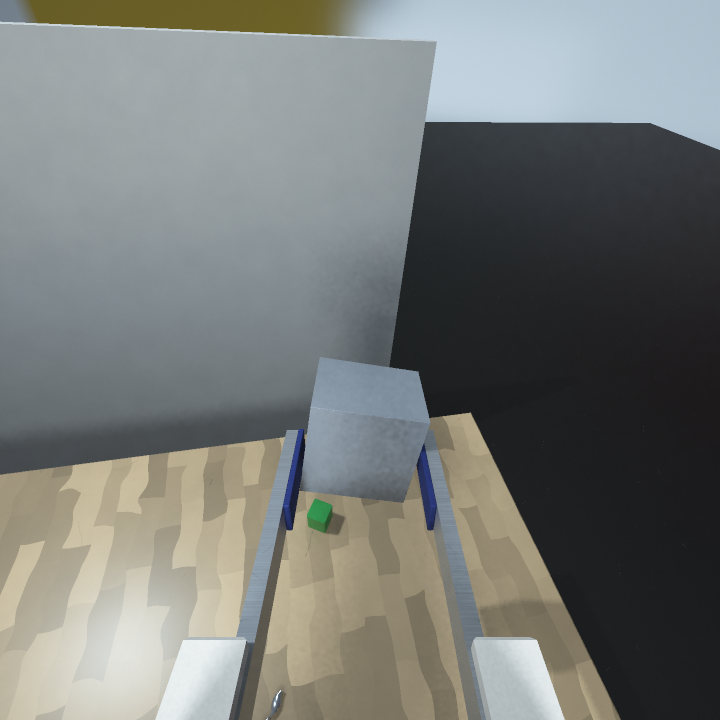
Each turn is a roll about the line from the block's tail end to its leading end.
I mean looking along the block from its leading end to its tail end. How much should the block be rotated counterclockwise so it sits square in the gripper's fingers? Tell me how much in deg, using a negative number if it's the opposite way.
-9.7

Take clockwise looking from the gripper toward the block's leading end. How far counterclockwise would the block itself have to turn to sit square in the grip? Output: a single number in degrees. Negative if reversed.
+9.7

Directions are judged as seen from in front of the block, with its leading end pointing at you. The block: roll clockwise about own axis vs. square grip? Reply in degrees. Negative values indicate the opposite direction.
-9.7
